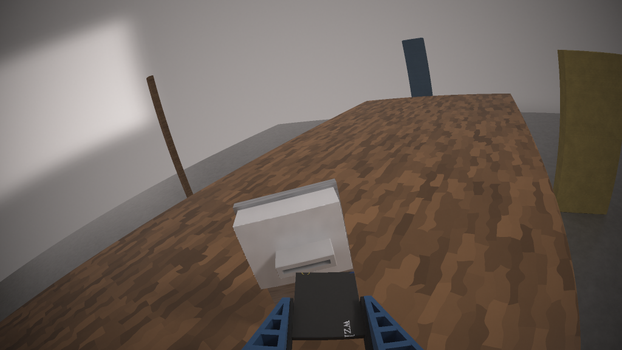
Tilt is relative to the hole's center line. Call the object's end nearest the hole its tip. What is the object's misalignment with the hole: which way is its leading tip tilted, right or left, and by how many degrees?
Right, 6 degrees

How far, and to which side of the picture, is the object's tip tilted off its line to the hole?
6° to the right

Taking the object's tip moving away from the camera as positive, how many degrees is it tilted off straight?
-2°

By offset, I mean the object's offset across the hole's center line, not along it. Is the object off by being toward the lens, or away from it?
Toward the lens, 11.4 mm.

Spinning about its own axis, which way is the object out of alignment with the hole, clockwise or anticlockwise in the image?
It's out clockwise.

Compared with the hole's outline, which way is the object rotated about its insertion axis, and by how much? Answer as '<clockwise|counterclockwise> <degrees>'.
clockwise 12

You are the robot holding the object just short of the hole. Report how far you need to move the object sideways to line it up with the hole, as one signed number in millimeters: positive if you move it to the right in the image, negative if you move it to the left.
-7.8 mm
